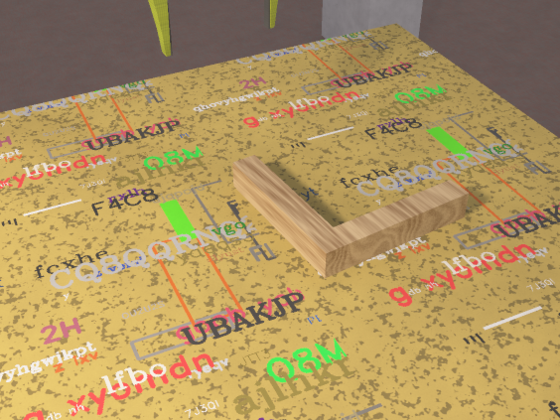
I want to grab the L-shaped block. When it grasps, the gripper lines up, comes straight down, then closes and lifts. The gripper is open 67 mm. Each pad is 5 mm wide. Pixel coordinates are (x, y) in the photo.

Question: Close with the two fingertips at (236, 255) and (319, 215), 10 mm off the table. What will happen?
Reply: It's held firmly, and lifts cleanly.
